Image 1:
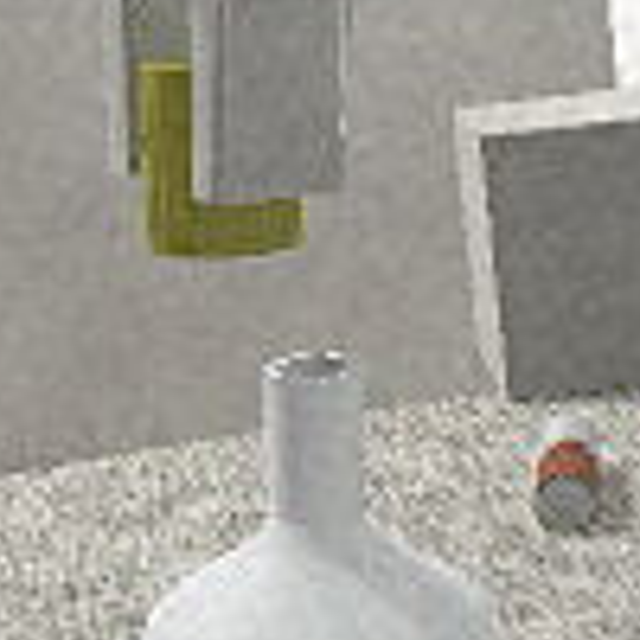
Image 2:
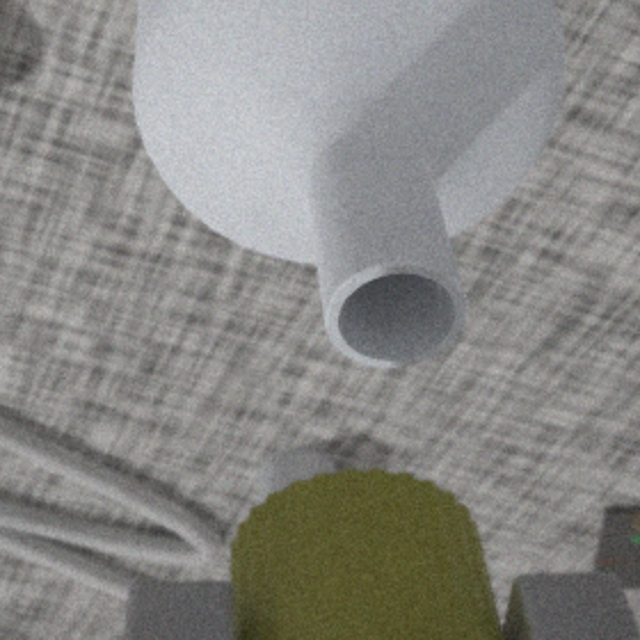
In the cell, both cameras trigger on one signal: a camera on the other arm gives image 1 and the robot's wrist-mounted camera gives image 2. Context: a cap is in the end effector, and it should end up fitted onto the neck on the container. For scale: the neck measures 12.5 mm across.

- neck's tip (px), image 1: [313, 366]
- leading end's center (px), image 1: [224, 243]
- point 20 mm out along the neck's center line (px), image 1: [310, 213]
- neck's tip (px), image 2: [396, 318]
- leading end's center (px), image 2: [354, 551]
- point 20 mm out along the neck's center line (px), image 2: [436, 507]
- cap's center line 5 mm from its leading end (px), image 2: [361, 607]
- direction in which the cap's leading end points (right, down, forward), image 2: [-0.02, -0.55, 0.84]
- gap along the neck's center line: 16.4 mm
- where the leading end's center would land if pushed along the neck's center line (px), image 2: [333, 398]
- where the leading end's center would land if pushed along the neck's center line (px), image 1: [228, 368]
